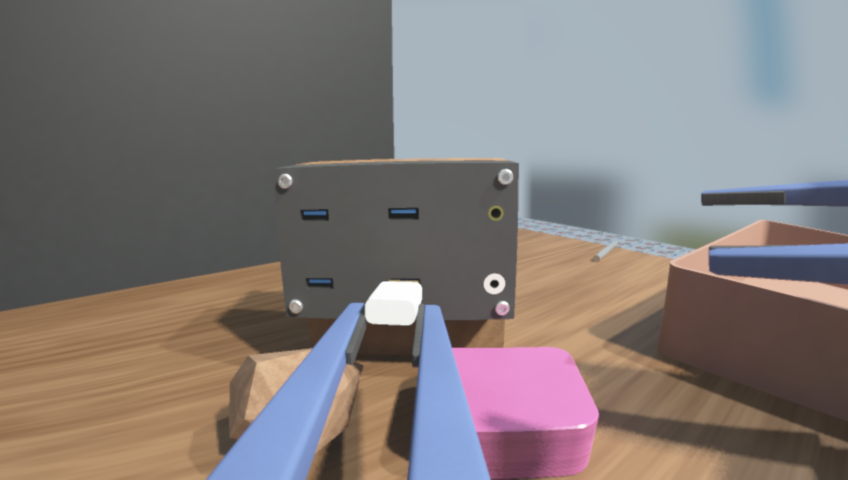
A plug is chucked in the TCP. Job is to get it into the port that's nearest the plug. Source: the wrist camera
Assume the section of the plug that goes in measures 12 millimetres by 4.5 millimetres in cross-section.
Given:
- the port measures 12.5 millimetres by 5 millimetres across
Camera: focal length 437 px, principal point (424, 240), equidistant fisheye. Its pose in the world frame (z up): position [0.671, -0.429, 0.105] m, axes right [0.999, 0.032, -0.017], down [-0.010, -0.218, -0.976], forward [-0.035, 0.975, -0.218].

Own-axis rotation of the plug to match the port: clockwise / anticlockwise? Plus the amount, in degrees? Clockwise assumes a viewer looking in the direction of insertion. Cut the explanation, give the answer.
anticlockwise, 1°

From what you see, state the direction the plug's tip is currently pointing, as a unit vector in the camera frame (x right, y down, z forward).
[0.07, -0.10, 0.99]

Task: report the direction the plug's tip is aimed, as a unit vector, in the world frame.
[0.03, 0.99, -0.11]

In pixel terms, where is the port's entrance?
(405, 284)

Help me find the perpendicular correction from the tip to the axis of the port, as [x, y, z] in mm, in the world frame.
[-0.1, 0.0, -1.8]

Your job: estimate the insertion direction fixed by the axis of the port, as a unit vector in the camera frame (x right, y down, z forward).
[0.05, -0.22, 0.97]

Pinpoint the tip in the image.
(403, 286)

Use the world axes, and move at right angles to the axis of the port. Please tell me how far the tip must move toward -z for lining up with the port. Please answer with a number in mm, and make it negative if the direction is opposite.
+1.8

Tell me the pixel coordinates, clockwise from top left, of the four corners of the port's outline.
(390, 278), (420, 278), (420, 290), (390, 289)

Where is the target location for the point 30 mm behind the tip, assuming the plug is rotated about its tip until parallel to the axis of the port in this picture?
(395, 314)

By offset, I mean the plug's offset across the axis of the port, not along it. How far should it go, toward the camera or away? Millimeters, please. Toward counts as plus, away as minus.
-1.8 mm

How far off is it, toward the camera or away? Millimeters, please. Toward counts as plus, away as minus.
+1.8 mm

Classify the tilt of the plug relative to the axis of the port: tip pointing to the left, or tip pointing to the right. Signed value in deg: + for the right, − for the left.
+3

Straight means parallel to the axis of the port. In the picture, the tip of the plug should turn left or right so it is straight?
left

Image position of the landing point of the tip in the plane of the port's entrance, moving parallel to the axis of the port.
(405, 280)

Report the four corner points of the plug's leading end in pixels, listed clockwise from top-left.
(388, 280), (418, 281), (418, 292), (388, 291)

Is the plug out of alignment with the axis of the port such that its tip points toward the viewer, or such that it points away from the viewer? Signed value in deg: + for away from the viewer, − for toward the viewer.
+6
